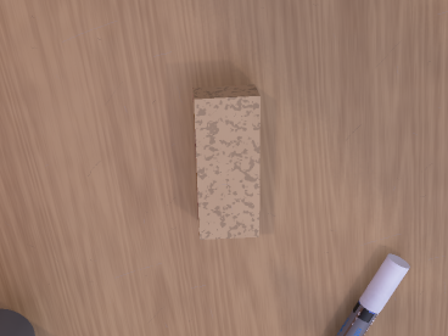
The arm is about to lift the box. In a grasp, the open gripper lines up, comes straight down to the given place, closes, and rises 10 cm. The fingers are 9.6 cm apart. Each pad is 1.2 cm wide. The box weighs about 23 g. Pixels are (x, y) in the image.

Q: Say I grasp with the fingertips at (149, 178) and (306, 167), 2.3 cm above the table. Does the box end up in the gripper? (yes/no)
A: yes
